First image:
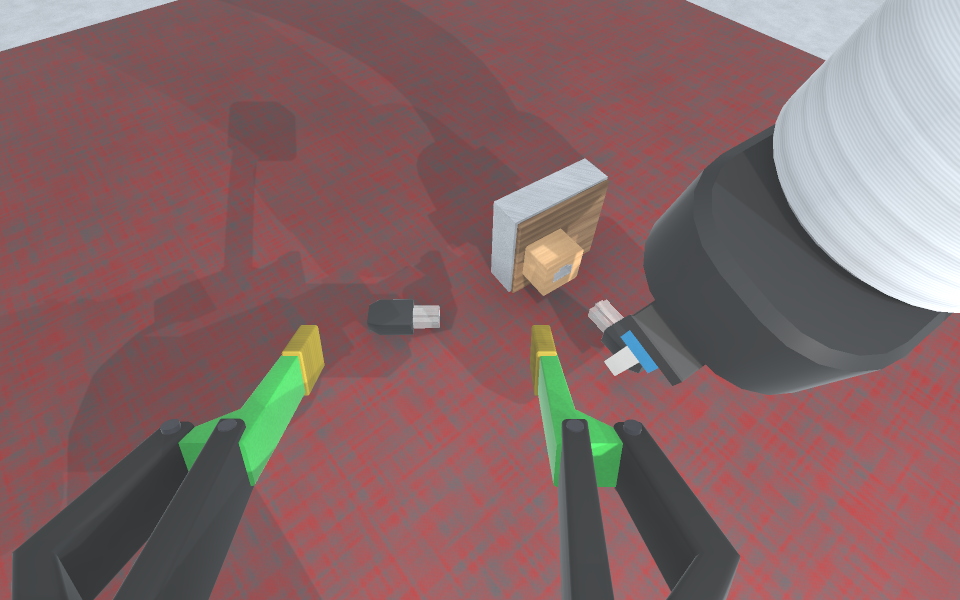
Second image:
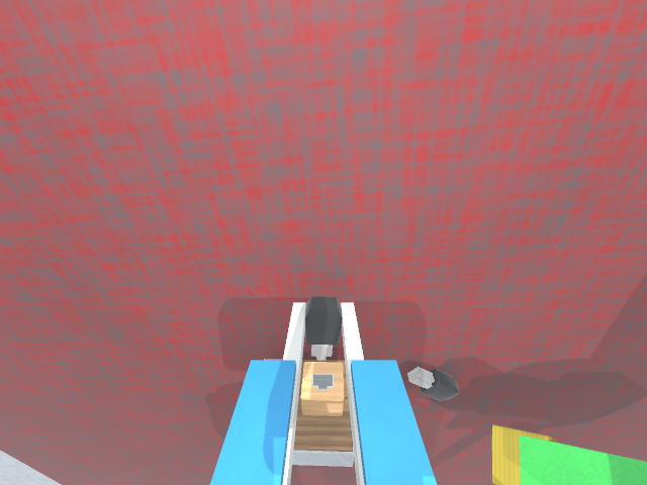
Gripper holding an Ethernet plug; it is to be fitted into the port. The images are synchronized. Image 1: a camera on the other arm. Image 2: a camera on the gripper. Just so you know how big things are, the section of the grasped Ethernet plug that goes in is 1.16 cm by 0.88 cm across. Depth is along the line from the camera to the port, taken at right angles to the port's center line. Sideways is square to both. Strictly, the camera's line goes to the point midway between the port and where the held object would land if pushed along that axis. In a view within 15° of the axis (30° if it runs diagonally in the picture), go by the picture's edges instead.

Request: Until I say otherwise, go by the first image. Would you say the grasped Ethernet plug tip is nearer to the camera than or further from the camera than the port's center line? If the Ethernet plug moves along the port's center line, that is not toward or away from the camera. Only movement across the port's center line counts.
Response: further
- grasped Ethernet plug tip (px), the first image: [596, 307]
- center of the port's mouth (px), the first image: [562, 273]
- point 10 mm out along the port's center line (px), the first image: [574, 284]
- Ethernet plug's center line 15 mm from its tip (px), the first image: [615, 327]
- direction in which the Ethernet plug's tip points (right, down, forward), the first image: [-0.53, -0.69, 0.49]
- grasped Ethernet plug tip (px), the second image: [321, 351]
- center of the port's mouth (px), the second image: [322, 380]
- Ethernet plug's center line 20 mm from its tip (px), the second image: [322, 329]
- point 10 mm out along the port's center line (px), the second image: [322, 371]
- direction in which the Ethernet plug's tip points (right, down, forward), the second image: [-0.04, 0.82, 0.58]
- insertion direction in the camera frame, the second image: [0.00, 0.82, 0.57]
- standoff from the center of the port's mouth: 28.1 mm
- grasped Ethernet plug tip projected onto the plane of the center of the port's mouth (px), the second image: [321, 378]
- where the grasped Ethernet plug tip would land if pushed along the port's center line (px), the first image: [563, 273]
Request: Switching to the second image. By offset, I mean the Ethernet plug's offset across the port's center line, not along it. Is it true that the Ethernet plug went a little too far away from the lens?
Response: Yes
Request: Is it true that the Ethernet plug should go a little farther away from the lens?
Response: No
